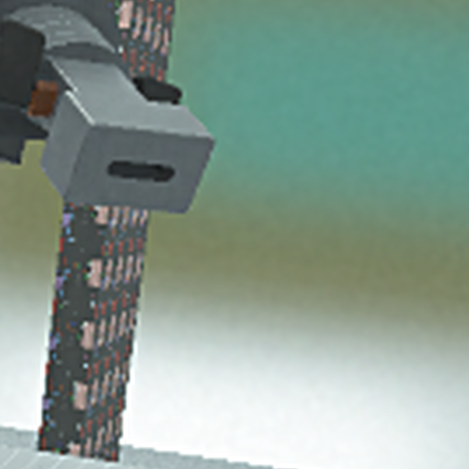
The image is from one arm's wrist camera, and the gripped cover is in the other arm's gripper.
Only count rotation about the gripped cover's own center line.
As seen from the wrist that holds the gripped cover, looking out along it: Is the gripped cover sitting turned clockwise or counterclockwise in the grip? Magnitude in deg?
12.8 deg clockwise
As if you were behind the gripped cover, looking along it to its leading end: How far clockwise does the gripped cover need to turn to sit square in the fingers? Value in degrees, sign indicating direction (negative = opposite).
-12.8
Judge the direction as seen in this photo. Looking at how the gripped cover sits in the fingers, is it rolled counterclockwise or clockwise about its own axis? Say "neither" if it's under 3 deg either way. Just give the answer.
Counterclockwise
